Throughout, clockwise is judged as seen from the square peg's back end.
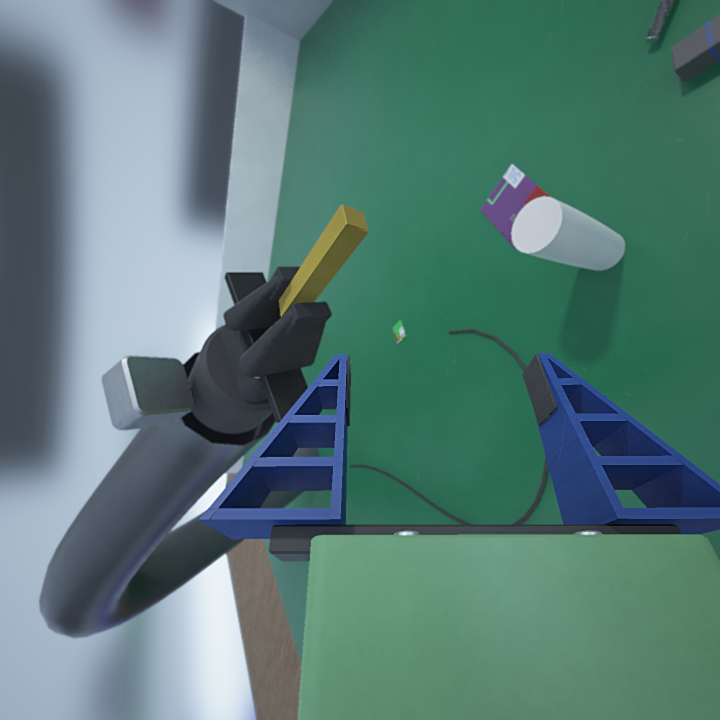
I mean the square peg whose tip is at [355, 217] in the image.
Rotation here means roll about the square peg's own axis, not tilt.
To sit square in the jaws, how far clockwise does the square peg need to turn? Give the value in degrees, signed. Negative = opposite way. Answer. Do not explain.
+15
